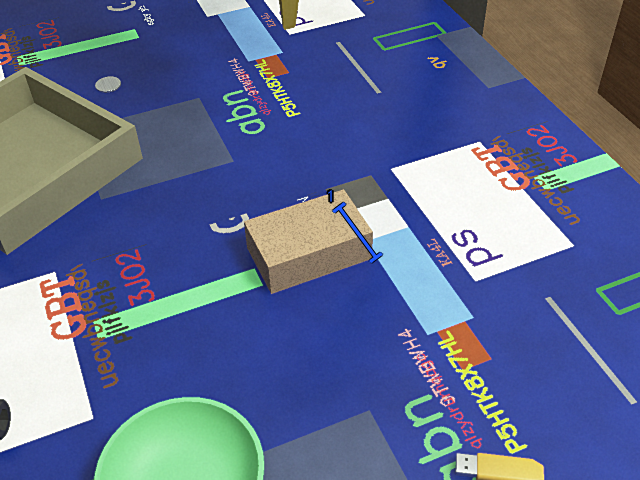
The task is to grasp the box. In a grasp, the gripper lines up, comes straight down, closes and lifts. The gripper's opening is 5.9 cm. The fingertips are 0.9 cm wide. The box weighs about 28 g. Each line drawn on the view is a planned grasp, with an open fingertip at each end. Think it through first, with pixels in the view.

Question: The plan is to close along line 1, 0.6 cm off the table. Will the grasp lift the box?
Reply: Open fingertips: (339, 207) and (375, 257)
Way in: clear.
The fingers overlap it by 2.3 cm from their tips.
Width at the pads: 4.9 cm
Once gripped, the pads press on it head-on.
Weight: about 28 g
Center of mass: (308, 240), 3.9 cm horizontally from the middle of where it's gripped
The pads can hold that.
Answer: Yes.
